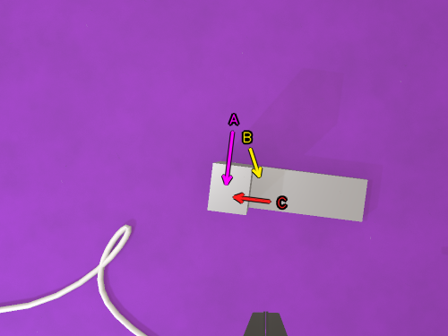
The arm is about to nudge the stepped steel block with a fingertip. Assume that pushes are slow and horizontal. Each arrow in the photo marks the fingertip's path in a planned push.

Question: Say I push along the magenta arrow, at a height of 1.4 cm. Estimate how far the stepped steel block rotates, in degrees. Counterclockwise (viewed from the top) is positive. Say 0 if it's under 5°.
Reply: 18
